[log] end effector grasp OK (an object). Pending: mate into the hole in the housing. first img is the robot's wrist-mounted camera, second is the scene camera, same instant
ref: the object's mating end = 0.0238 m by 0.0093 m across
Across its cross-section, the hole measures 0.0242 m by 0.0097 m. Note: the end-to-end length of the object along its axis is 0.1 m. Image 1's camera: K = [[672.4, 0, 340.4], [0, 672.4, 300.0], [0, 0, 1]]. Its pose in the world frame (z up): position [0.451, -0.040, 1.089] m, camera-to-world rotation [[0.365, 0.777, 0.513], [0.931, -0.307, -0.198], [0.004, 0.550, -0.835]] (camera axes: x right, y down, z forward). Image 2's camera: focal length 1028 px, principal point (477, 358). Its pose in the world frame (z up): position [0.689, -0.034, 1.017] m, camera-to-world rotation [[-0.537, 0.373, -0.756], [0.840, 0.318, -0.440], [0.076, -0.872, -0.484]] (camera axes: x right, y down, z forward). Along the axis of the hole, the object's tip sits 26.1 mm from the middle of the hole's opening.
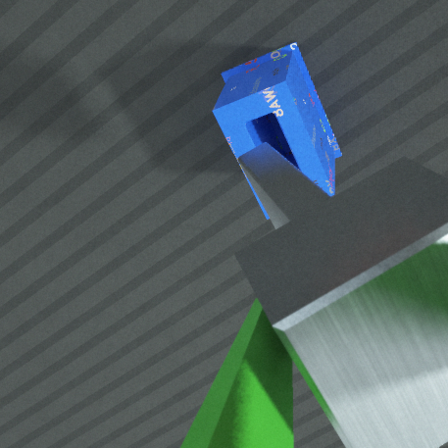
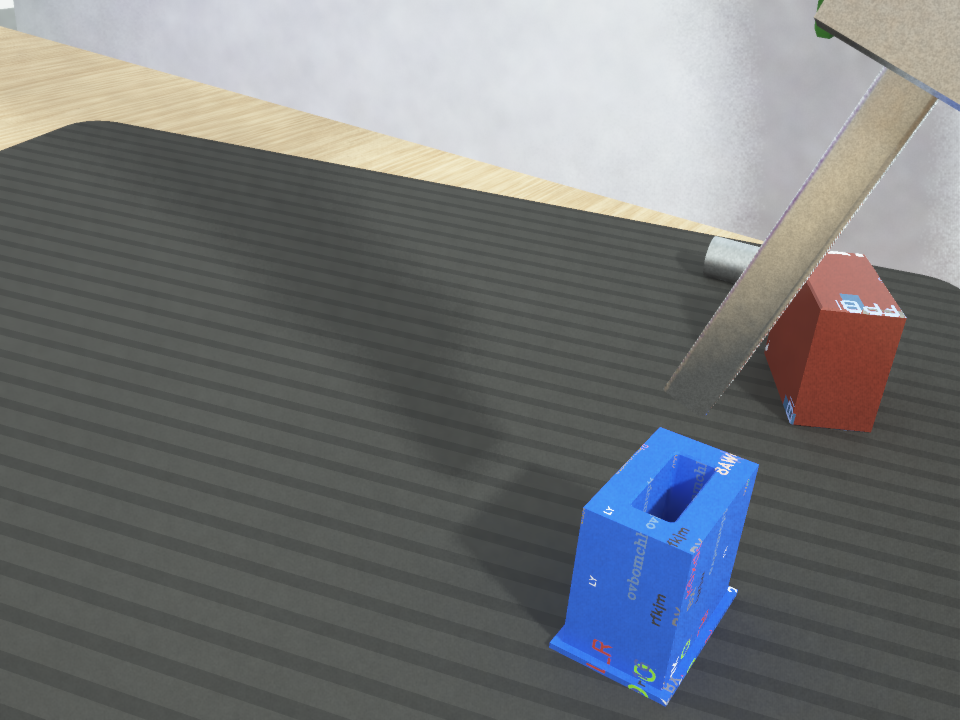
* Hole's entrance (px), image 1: (275, 154)
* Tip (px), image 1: (272, 187)
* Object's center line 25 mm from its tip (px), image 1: (295, 213)
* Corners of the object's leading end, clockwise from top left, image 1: (236, 157), (267, 140), (306, 215), (277, 232)
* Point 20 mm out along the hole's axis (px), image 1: (270, 180)
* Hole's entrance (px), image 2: (674, 485)
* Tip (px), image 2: (703, 379)
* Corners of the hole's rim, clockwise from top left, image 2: (676, 451), (717, 467), (673, 522), (629, 504)
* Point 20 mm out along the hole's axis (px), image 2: (691, 403)
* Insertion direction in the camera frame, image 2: [-0.08, 0.87, 0.48]
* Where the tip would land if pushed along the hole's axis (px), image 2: (680, 487)
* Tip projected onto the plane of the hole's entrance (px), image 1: (279, 152)
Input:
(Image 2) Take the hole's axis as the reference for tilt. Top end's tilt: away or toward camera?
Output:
toward
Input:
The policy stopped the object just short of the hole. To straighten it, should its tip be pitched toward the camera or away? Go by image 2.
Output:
Its tip should be pitched toward the camera.
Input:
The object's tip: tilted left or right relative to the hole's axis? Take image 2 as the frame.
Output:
Left
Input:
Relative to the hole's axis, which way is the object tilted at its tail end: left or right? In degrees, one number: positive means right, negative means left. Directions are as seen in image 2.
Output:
20
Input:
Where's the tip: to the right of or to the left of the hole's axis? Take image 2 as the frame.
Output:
Right
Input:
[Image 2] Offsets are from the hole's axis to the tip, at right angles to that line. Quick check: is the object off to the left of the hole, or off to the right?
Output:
It's off to the right.
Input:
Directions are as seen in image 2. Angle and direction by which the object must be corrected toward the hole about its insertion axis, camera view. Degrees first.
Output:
2° clockwise
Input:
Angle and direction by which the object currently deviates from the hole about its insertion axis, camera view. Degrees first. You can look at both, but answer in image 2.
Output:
2° counterclockwise
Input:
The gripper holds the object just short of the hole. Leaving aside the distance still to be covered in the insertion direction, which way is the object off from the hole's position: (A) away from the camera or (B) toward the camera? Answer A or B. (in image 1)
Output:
B
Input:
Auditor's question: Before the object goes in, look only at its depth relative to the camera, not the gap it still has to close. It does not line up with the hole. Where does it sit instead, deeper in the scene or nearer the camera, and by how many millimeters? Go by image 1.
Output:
Nearer the camera, 1 mm
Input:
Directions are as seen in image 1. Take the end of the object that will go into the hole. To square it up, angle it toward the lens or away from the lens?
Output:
Toward the lens
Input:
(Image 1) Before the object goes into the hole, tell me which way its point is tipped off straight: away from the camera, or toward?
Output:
Away
